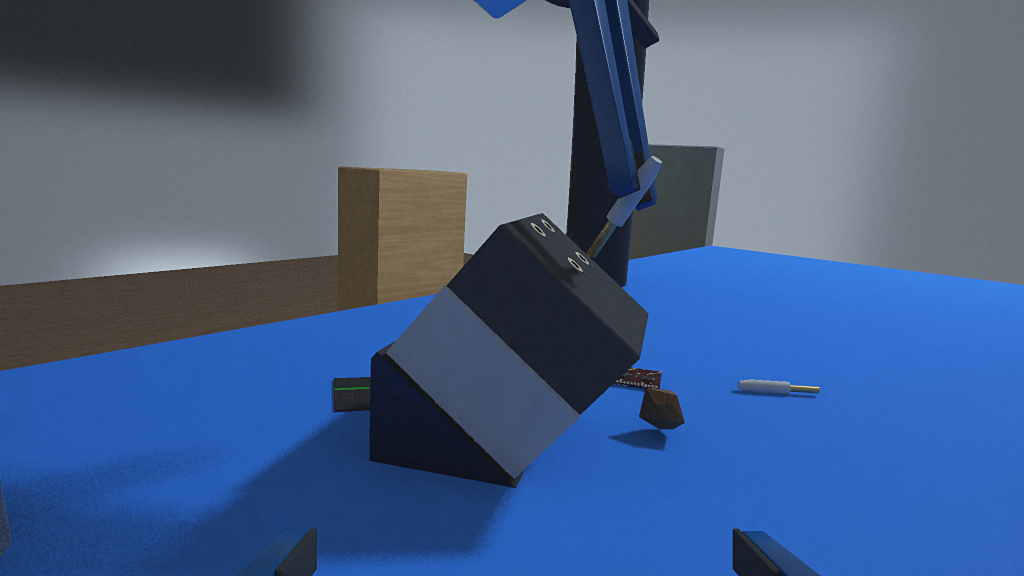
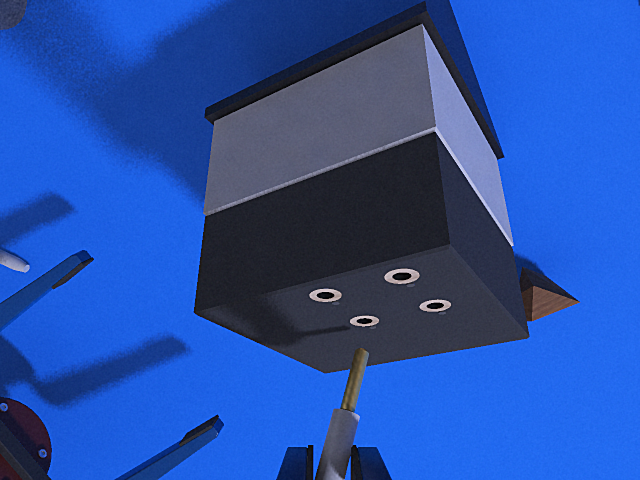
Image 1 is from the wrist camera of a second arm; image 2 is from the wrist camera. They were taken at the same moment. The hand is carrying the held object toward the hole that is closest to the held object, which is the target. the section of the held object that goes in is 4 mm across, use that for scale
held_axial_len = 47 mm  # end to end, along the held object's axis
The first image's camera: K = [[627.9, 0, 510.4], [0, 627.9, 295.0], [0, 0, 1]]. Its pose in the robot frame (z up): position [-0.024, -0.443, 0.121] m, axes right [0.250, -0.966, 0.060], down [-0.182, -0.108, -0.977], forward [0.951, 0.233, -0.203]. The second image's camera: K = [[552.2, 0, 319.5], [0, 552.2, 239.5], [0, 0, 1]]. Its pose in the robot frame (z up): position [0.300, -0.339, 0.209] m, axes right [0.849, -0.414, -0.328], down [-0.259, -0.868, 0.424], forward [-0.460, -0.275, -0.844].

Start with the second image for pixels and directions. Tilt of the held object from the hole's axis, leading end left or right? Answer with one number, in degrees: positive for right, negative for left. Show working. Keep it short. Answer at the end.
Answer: Leading end at (362, 350)
30 mm back along its center line: (334, 459)
If it were straight, that would be at (367, 464)
The difference has a component of 32.4 px left
At about 3.93 px/mm, that's 32.4 / 3.93 = 8.2 mm
Its back end leans asin(8.2 / 30) = 16° that way, so its leading end points right
Answer: 16
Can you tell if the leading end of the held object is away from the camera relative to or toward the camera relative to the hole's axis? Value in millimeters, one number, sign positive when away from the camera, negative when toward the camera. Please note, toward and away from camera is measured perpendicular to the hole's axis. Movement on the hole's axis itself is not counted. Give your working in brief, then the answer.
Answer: The second image: leading end at (362, 350), hole at (364, 320)
The first image: leading end at (590, 255), hole at (575, 264)
Let g be the gap along the axis, d the offset away from the second image's camera, and s the offset to the right in the second image
s ≈ -0.8 mm
In the second image it looks 8.0 mm out along the axis: 0.93 g + 0.36 d = 8.0
In the first image it looks 2.0 mm across the axis (right is positive): 0.88 d + 0.47 s = 2.0
Solving: g = 7.6 mm, d = 2.7 mm
Answer: 2.7
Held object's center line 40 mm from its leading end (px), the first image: (646, 174)
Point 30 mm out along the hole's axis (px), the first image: (625, 211)
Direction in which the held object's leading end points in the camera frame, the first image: [-0.46, 0.73, 0.51]
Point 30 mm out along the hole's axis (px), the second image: (369, 431)
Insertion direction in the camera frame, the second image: [0.00, -0.87, 0.49]
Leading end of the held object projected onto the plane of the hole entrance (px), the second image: (361, 324)
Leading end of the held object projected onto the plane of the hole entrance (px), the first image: (577, 268)
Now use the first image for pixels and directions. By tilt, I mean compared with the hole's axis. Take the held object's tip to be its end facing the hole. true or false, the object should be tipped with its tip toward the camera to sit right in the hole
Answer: true
